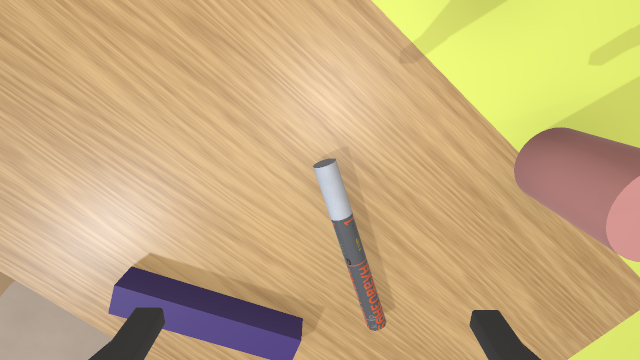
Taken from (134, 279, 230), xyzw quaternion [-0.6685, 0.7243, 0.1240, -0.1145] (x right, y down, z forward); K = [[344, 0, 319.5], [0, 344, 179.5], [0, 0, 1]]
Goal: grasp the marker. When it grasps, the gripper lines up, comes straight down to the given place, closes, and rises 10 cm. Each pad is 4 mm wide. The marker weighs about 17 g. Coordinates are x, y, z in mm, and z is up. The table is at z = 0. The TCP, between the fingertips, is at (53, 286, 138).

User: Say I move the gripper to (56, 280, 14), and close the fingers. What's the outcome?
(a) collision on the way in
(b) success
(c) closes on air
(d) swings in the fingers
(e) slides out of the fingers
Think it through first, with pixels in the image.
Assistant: Open fingertips: (250, 180) and (402, 182)
Their height above the table: 14 mm
Way in: clear.
The fingers overlap it by 2 mm from their tips.
They meet a corner or a slope.
That's too steep for friction to hold.
Answer: e
